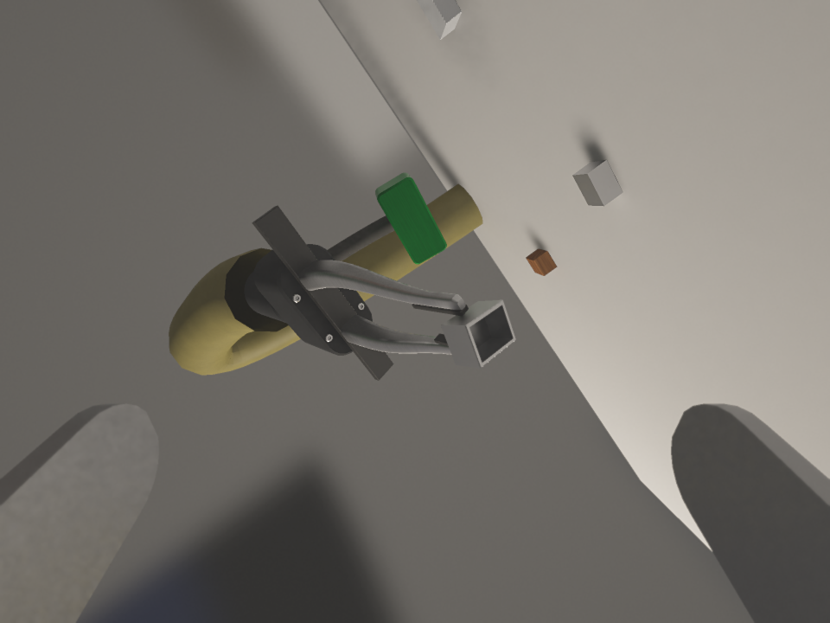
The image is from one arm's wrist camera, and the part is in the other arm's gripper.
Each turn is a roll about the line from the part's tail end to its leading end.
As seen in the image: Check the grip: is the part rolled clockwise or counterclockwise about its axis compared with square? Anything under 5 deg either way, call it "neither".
Clockwise
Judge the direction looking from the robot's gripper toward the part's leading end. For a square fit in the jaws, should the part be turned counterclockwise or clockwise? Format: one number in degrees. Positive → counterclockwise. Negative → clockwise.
-17.0
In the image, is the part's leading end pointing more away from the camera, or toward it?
Toward
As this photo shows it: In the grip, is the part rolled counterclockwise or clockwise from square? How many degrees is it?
17.0 deg clockwise
